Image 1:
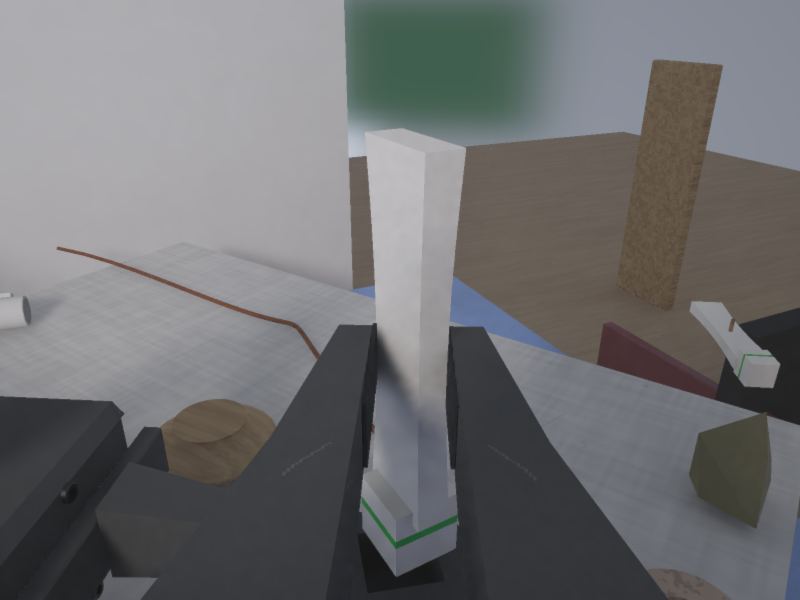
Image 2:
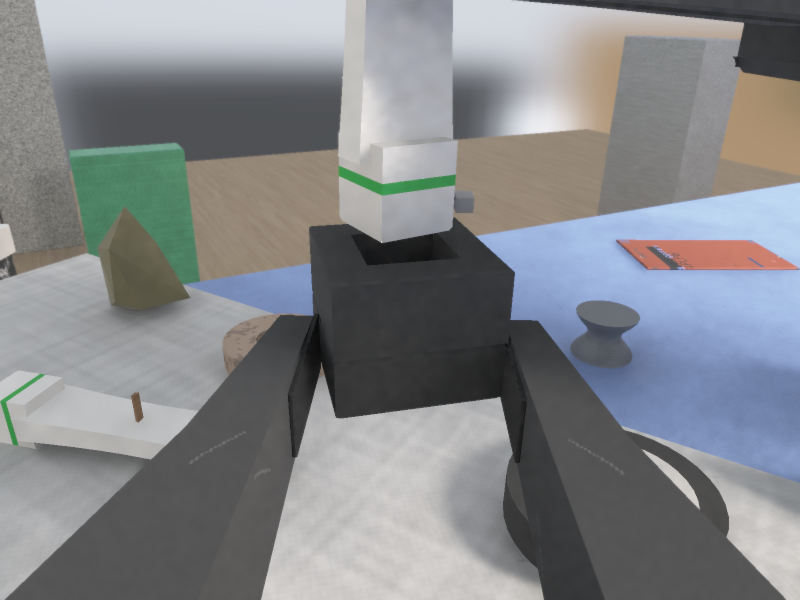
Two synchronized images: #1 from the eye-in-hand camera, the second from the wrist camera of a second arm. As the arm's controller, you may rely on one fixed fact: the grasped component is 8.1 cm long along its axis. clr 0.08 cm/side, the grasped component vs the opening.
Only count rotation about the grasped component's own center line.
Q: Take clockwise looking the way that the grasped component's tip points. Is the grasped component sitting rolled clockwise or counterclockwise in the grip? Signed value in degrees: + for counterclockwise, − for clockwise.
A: +31
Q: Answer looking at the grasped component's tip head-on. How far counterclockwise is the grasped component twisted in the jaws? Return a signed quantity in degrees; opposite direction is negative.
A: -31
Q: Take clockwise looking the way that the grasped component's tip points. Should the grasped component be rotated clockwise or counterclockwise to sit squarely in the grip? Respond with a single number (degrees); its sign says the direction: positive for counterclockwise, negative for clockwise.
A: -31
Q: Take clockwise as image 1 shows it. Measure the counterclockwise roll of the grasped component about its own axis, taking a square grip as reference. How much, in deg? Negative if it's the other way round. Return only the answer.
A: +31
